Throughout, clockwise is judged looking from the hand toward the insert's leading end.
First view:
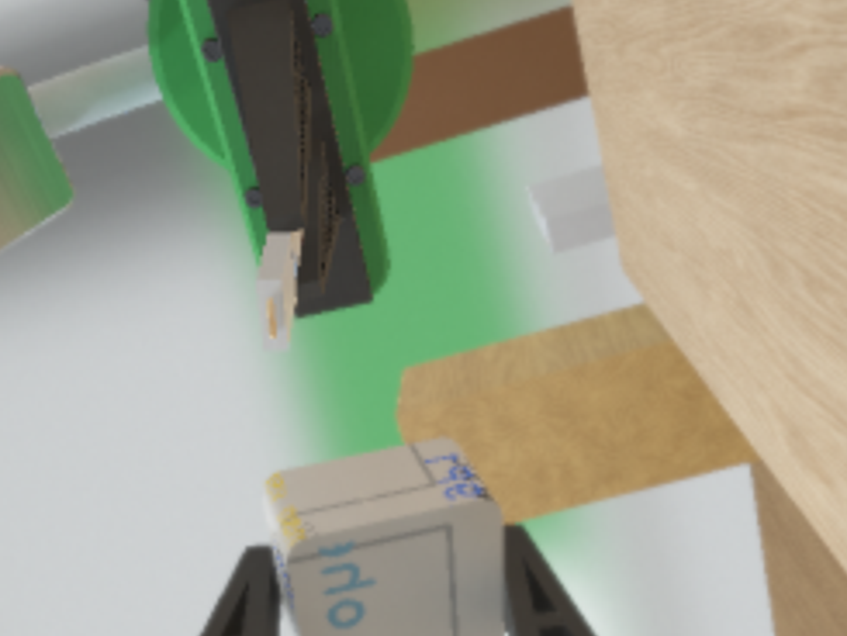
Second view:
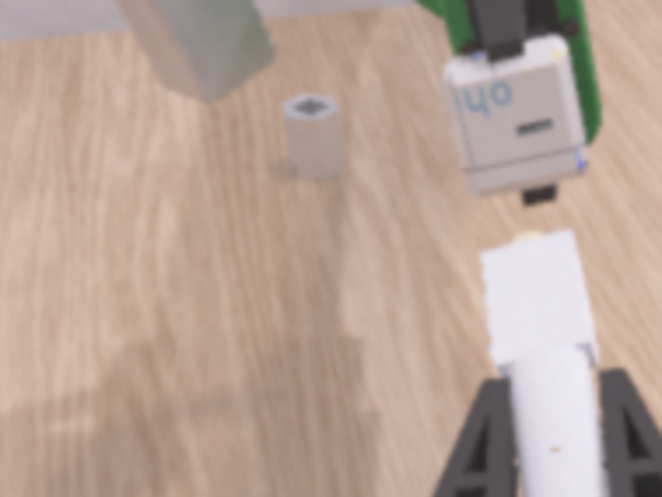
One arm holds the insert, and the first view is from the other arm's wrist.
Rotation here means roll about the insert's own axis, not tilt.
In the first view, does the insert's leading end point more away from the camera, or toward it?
Toward
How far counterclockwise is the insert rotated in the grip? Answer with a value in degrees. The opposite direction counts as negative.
9
